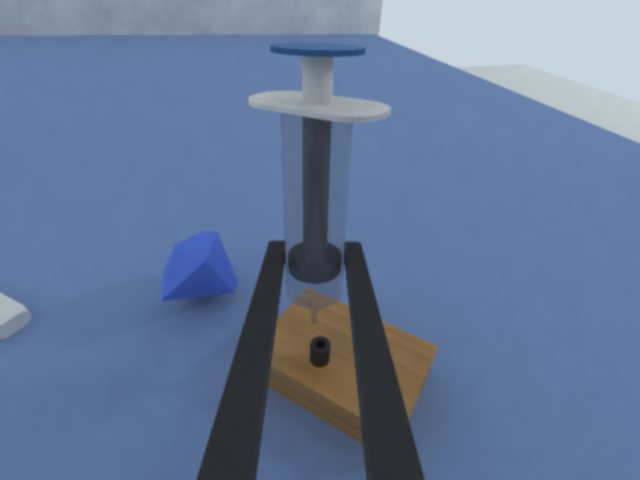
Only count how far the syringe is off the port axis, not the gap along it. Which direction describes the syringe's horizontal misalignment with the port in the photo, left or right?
Left
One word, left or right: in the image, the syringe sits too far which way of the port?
left
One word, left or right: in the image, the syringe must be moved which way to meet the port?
right
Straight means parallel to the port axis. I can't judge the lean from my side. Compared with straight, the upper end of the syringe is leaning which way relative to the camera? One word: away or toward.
away
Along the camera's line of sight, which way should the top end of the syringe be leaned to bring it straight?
Toward the camera
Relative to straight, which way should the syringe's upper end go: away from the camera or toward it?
Its upper end should go toward the camera.
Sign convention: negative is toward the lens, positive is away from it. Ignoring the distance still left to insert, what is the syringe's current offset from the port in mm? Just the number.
9.6
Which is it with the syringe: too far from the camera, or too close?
Too far from the camera, 9.6 mm.
